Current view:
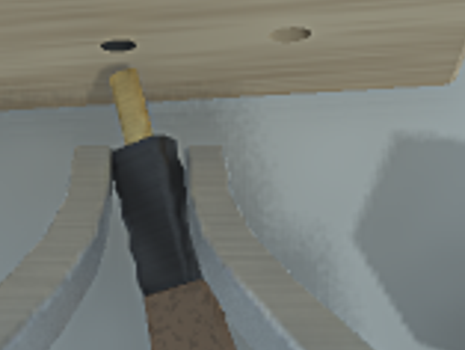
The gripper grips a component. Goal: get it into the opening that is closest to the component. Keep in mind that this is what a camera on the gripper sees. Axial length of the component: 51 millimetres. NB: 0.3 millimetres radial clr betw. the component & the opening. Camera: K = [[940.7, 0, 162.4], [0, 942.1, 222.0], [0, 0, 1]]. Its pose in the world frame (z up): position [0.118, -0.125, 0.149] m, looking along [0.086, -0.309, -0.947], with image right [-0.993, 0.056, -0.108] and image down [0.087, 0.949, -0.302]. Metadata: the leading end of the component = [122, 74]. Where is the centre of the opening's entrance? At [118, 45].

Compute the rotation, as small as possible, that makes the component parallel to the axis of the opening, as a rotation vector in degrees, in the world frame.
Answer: [6, 0, -13]
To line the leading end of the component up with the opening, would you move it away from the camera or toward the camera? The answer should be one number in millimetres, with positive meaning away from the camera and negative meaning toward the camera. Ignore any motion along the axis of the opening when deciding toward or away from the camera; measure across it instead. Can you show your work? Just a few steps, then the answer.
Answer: Tip at [122, 74], opening at [118, 45]
Gap along the axis ≈ 2.8 mm
Pushed straight in, it lands at [122, 58]
Its miss has a component of 12.1 px away from the camera
Scale that way ≈ 3.11 px/mm
Offset = 12.1 / 3.11 = 3.9 mm
Answer: -3.9
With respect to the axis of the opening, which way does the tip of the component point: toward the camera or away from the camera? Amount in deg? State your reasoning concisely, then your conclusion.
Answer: If it were straight, the component would be seen about 63° from end-on
It's seen about 68° from end-on
Its back end leans 68 - 63 = 5° away from the camera, so its tip points toward the camera
Answer: Toward, 5°
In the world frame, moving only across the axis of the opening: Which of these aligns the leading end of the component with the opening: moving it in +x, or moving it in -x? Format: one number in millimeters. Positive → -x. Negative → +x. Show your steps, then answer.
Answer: Move right ≈ -0.6 mm, along [-0.99, 0.04, -0.15]
Move away from the camera ≈ -3.9 mm, along [0.15, -0.01, -0.99]
x: -0.6 × -0.99 + -3.9 × 0.15 = 0.0 mm
Answer: 0.0
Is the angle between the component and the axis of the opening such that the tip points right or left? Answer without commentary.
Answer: Left
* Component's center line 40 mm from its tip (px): [186, 325]
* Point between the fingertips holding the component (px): [149, 160]
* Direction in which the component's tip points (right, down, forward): [-0.24, -0.95, 0.21]
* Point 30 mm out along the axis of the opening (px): [118, 235]
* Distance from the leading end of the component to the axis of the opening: 4.0 mm
